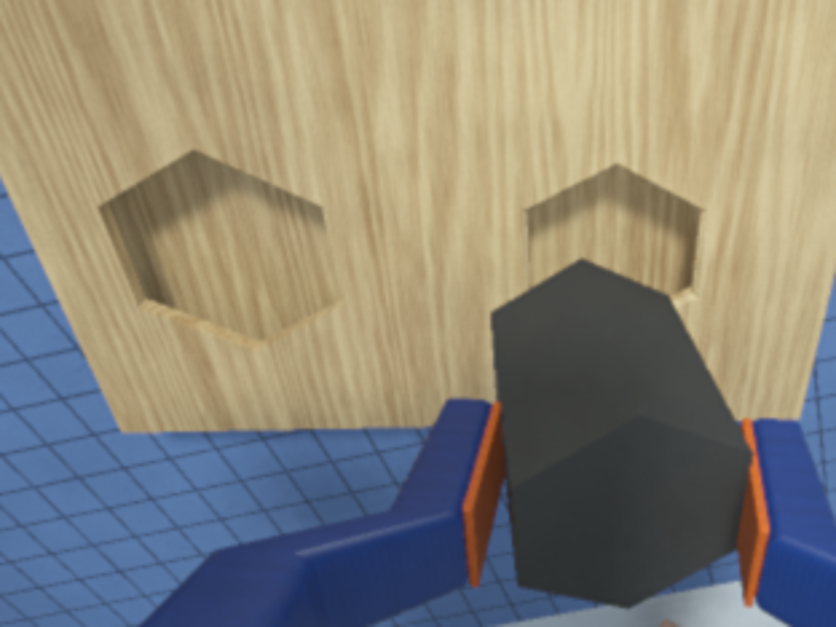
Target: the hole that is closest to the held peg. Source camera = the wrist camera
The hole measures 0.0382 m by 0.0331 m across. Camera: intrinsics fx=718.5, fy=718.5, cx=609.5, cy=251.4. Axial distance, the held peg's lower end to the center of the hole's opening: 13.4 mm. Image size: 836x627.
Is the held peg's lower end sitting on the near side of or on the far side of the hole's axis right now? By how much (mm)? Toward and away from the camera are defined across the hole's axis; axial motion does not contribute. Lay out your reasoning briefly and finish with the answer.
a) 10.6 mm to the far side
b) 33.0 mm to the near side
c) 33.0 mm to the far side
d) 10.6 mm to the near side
Leading end at (581, 346), hole at (613, 257)
Gap along the axis ≈ 13.4 mm
Pushed straight in, it lands at (579, 303)
Its miss has a component of 43.8 px to the far side
Scale that way ≈ 4.12 px/mm
Offset = 43.8 / 4.12 = 10.6 mm
Answer: a
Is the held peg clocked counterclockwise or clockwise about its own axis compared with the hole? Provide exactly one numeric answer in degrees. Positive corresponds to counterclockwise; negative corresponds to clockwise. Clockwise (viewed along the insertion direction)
0
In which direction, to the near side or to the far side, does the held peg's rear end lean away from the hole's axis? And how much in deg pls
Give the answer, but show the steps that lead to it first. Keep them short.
If it were straight, the held peg would be seen about 40° from end-on
It's seen about 37° from end-on
Its rear end leans 40 - 37 = 3° to the near side, so its leading end points to the far side
Answer: near side, 3°
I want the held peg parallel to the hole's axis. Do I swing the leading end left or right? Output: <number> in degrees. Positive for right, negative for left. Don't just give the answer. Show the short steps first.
Leading end at (581, 346)
30 mm back along its center line: (616, 462)
If it were straight, that would be at (586, 474)
The difference has a component of 30.8 px right
At about 6.6 px/mm, that's 30.8 / 6.6 = 4.7 mm
Its rear end leans asin(4.7 / 30) = 9° that way, so its leading end points left
Answer: 9
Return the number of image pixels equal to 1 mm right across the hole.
5.1
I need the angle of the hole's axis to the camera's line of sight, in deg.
33°
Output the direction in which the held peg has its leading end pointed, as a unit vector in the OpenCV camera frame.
[-0.21, -0.47, 0.86]
